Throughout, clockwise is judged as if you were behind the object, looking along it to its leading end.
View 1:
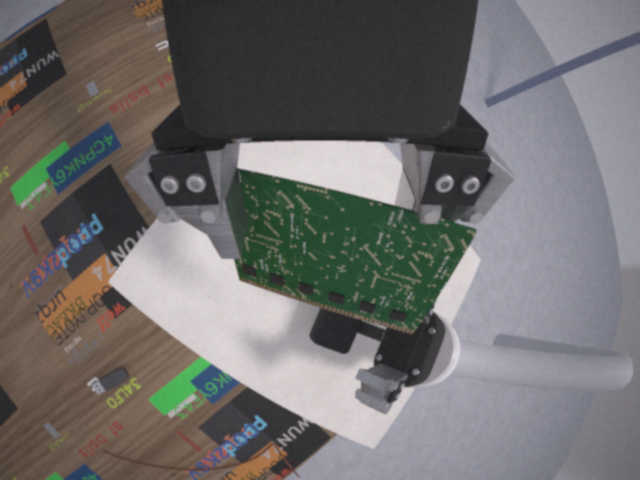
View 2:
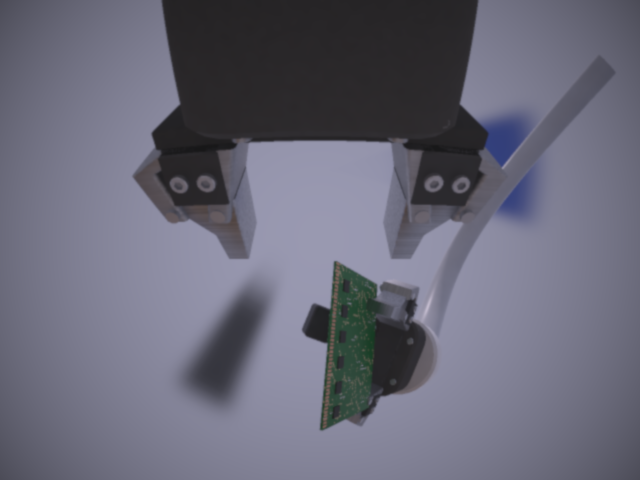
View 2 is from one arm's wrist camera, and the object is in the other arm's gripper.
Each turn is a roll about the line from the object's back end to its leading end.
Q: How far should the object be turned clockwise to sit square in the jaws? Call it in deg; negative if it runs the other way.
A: -18
